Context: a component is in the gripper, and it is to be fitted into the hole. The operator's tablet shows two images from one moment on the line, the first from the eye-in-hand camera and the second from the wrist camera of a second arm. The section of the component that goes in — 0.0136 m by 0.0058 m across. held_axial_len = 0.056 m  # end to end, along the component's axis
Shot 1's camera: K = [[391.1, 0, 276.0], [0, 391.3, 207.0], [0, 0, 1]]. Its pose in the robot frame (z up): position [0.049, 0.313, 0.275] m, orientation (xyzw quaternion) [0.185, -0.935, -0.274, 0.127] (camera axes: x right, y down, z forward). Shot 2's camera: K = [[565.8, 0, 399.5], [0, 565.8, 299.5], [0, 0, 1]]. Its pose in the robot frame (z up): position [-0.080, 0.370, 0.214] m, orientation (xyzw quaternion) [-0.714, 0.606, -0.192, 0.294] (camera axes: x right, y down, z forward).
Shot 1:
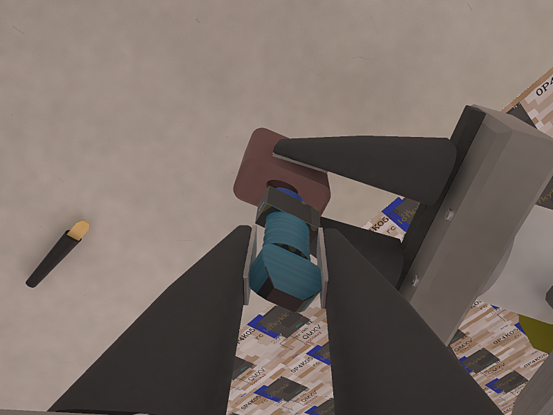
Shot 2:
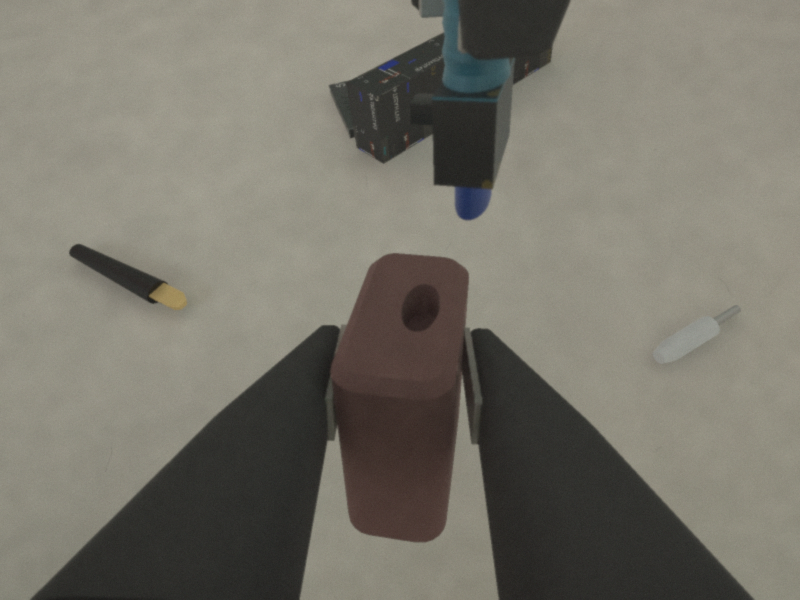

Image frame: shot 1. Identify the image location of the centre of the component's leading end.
[289, 196]
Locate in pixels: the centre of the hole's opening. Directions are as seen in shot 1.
[282, 189]
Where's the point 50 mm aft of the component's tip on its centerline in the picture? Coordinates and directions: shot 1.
[285, 285]
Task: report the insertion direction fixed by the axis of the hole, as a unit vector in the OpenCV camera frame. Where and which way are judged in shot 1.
[0.04, -0.47, 0.88]
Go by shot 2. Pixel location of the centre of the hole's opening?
[420, 306]
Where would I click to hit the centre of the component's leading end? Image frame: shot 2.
[473, 201]
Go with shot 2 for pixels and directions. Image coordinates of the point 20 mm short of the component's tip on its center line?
[476, 80]
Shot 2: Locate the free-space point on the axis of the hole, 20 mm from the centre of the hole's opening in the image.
[421, 217]
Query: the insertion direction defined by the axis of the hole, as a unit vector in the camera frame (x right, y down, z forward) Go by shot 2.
[0.01, 0.79, 0.61]
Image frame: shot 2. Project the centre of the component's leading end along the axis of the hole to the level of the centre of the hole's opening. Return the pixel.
[465, 310]
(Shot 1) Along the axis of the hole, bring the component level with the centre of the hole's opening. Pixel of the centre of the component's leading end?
[289, 172]
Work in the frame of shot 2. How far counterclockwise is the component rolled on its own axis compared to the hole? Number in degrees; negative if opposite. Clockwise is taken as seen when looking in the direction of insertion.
-5
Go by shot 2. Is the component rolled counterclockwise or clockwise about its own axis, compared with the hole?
Clockwise
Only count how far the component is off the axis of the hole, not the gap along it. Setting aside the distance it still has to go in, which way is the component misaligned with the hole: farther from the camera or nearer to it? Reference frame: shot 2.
Nearer
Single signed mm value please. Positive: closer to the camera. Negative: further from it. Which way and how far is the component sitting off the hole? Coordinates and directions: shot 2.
0.6
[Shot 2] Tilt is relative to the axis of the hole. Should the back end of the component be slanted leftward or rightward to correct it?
It should be slanted rightward.
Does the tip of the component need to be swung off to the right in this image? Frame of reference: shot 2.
No.
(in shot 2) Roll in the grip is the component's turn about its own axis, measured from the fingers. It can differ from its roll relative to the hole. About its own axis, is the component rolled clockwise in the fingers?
Yes
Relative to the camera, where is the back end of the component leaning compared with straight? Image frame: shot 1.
Away from the camera
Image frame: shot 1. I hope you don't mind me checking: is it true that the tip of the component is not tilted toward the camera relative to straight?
No
